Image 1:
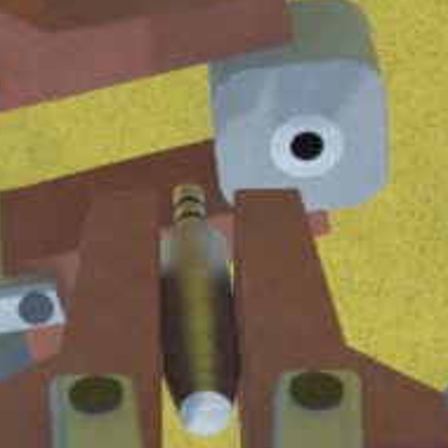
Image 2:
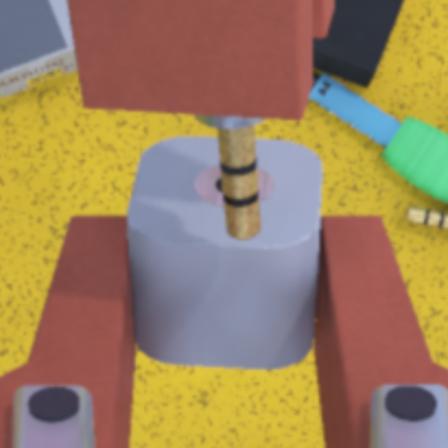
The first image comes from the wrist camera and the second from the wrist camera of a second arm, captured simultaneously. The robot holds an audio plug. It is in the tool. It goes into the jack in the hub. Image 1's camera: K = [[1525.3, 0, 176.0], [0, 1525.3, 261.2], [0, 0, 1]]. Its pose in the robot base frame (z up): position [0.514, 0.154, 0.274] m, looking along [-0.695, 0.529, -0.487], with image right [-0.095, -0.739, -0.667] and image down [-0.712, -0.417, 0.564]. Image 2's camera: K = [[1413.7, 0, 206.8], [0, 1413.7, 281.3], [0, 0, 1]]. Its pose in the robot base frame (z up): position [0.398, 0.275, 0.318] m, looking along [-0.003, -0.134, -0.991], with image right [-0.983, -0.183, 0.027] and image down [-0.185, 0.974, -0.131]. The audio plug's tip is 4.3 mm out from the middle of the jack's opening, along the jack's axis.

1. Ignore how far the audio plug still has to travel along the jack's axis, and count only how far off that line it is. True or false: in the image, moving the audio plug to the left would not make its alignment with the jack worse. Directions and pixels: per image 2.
True
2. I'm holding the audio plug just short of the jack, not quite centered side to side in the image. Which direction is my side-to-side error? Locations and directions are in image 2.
Rightward.
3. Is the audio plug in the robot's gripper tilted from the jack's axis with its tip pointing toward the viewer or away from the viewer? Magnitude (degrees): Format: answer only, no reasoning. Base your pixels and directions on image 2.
2.1° toward
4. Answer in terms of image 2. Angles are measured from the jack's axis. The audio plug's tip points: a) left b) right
b
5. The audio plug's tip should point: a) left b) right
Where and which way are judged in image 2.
a
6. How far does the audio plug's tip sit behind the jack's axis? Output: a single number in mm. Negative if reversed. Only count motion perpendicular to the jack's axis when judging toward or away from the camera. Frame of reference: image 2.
-14.6
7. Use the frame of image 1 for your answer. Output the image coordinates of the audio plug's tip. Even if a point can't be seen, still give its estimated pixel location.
(188,193)
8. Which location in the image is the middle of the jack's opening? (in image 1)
(306,146)
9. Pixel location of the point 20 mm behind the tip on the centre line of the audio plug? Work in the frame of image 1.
(195,281)
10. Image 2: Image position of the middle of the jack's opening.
(234,185)
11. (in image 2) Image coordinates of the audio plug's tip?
(244,233)
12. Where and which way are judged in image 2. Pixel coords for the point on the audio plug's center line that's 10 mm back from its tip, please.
(236,145)
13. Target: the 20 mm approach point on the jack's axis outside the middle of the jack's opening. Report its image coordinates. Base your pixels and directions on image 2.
(234,19)
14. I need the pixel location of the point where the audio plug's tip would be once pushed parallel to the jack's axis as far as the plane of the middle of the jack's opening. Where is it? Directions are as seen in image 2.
(243,267)
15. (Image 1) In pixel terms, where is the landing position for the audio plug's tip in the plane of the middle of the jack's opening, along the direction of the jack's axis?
(187,173)
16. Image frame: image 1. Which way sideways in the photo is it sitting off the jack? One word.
left
